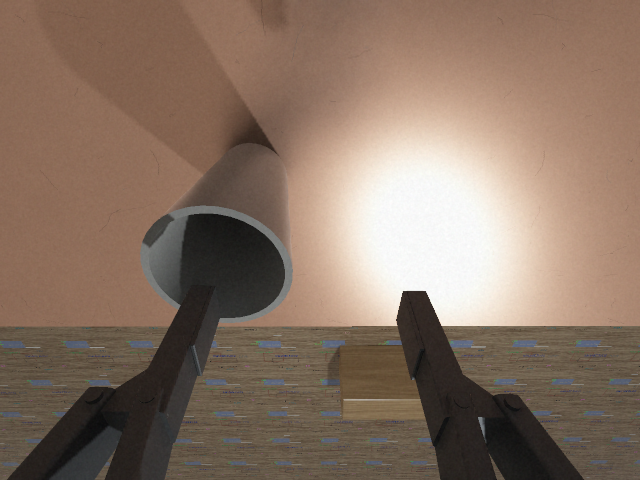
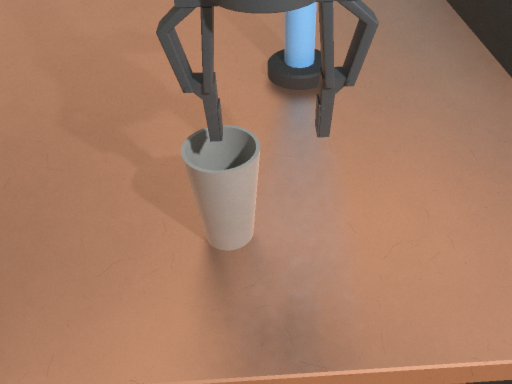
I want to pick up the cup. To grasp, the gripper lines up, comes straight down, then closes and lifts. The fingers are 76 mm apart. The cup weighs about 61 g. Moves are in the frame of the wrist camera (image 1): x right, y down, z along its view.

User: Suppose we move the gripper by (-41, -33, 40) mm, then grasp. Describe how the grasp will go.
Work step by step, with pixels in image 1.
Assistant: Open fingertips: (162, 226) and (305, 230)
Their height above the table: 67 mm
Way in: clear.
The fingers overlap it by 36 mm from their tips.
Width at the pads: 65 mm
Once gripped, the pads press on it about 5° from head-on.
Weight: about 61 g
Center of mass: (239, 212), 1 mm horizontally from the middle of where it's gripped
The pads can hold that.
Answer: It's held firmly, and lifts cleanly.

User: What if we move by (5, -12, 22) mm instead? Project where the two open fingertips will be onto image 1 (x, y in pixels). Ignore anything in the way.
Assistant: (241, 267) and (398, 271)

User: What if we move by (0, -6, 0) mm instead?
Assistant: (218, 285) and (399, 290)

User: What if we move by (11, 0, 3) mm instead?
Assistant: (245, 299) and (422, 304)
